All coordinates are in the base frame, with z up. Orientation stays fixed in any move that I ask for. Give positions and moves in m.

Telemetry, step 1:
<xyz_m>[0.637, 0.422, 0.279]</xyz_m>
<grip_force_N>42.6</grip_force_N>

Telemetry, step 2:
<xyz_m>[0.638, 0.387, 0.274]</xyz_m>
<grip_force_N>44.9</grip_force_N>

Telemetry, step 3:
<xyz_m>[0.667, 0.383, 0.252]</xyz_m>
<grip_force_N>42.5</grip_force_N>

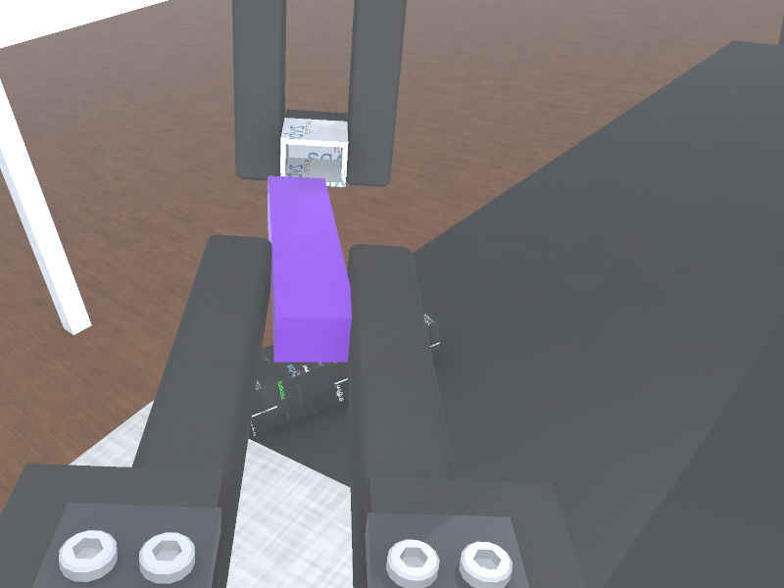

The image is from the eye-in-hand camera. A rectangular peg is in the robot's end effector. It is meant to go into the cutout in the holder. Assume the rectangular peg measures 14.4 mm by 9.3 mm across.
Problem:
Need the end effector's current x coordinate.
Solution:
0.667 m
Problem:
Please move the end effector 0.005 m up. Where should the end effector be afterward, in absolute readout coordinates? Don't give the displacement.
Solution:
[0.667, 0.383, 0.257]
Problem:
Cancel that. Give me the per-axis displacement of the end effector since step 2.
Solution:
[0.029, -0.004, -0.022]
